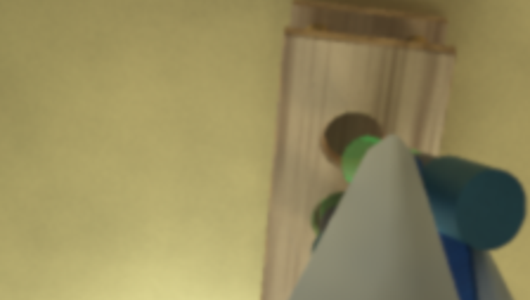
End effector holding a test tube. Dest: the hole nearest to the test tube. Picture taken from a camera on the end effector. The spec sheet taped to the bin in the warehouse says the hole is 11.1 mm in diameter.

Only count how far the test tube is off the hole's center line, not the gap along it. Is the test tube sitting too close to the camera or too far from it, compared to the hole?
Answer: Too close

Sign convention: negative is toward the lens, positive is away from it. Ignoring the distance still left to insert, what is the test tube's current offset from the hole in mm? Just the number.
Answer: -1.0

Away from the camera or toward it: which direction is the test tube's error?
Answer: Toward the camera.

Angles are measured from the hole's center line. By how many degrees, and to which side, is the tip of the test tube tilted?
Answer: 23.2° to the left

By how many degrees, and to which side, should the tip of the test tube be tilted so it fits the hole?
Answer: 23.2° to the right

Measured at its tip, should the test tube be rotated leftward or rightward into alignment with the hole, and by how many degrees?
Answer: Rightward, 23.2°

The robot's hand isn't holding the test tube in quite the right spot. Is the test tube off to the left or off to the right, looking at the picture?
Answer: It's off to the right.

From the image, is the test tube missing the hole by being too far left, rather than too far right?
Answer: No

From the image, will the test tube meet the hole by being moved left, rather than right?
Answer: Yes

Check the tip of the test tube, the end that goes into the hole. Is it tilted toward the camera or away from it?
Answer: Away from it

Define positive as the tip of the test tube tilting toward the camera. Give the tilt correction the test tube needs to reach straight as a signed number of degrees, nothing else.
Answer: 17.3
